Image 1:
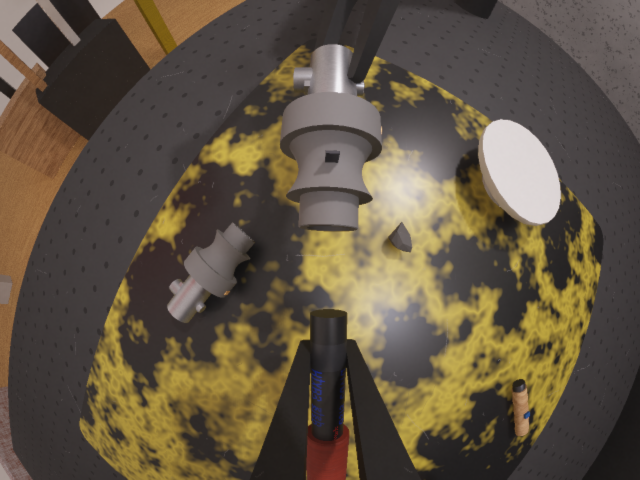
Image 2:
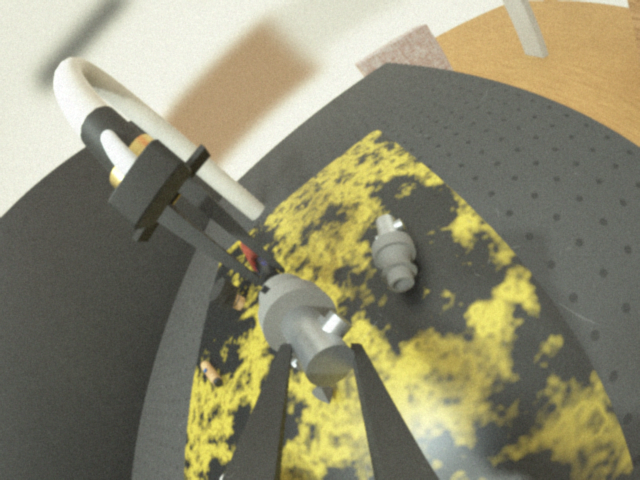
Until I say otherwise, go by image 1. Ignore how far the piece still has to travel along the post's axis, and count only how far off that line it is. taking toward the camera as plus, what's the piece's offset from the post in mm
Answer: +4 mm

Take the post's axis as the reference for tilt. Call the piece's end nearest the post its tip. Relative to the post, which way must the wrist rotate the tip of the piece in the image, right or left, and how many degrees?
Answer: Right, 2 degrees
